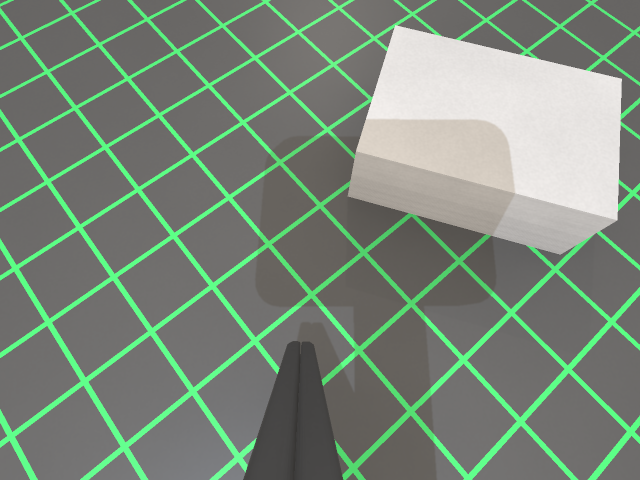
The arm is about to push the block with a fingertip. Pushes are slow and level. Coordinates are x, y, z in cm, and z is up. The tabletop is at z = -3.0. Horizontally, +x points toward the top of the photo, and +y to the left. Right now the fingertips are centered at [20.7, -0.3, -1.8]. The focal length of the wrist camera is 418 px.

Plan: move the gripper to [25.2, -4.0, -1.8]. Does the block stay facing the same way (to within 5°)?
Yes
